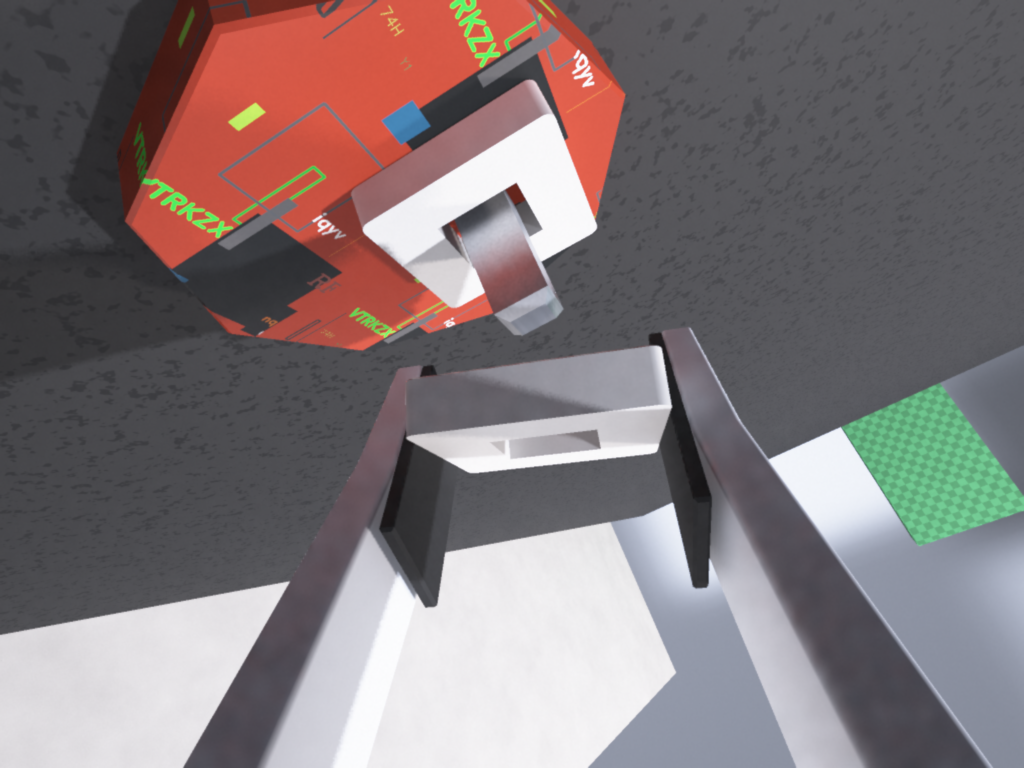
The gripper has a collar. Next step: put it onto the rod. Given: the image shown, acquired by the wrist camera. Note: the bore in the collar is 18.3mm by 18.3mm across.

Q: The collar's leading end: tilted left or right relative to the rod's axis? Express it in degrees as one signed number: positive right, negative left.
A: 17
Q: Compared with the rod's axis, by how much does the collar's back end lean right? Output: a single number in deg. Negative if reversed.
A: -17
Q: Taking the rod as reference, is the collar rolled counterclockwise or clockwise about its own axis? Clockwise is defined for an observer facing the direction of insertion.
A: Clockwise
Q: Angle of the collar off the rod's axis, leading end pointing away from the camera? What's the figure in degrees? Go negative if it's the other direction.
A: -1
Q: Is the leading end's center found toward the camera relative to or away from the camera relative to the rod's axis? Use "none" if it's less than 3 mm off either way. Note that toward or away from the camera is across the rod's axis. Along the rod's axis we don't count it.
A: none
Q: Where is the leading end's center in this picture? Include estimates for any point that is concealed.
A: [544, 397]
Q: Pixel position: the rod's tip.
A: [533, 319]
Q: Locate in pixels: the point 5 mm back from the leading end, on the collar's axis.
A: [547, 422]
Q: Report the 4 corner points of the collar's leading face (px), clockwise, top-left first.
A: [401, 379], [662, 342], [649, 410], [468, 432]
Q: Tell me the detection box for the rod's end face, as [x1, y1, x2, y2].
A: [510, 303, 556, 335]
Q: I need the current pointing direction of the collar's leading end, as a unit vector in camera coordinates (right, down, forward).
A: [-0.08, -0.95, 0.31]
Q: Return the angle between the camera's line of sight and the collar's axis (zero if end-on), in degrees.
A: 74
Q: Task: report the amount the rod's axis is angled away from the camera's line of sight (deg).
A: 63
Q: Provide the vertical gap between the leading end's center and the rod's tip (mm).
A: 15.4
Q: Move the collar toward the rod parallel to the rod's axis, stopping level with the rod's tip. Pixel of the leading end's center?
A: [515, 329]
